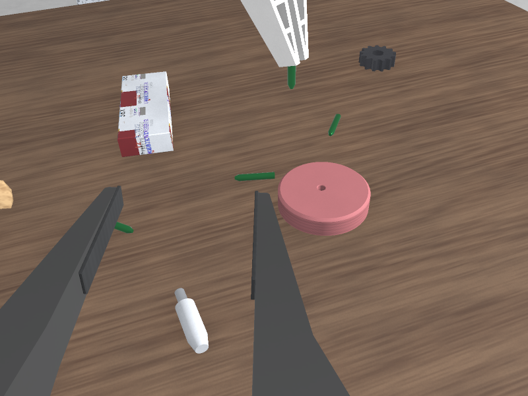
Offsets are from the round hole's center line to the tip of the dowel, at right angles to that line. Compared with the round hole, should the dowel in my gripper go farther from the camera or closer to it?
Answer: It should go closer to the camera.

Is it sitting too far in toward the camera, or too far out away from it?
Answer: Too far out away from it

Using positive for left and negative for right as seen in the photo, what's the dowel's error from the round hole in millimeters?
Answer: +20.7 mm

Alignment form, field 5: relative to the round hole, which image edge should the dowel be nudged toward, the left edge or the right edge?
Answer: Right edge

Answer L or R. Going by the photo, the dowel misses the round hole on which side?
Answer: L
